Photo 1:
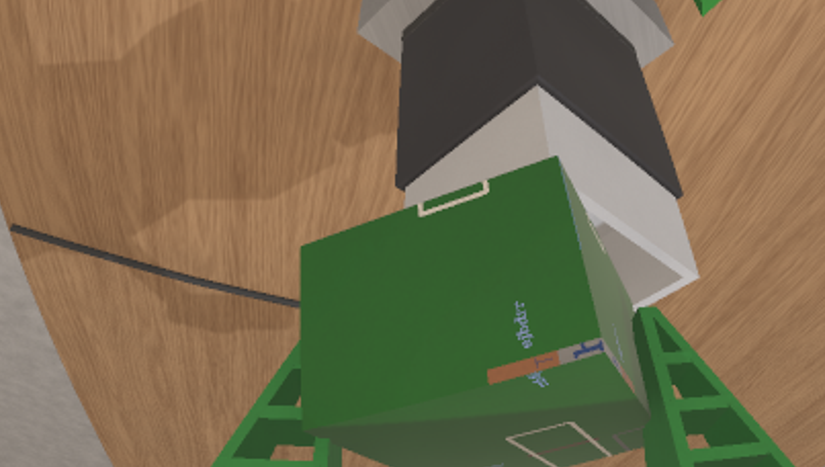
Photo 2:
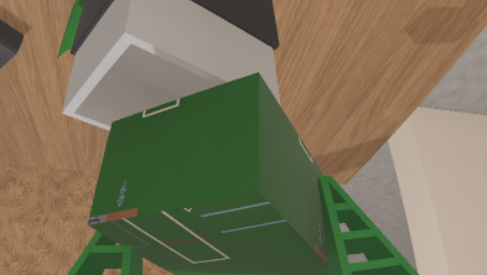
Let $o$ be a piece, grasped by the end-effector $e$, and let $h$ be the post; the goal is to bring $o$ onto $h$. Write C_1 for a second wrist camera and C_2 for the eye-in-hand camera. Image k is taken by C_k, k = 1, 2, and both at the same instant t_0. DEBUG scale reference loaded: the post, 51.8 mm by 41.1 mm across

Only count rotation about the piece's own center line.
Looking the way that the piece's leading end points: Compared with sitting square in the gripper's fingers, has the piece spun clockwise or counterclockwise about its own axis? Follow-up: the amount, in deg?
counterclockwise, 26°
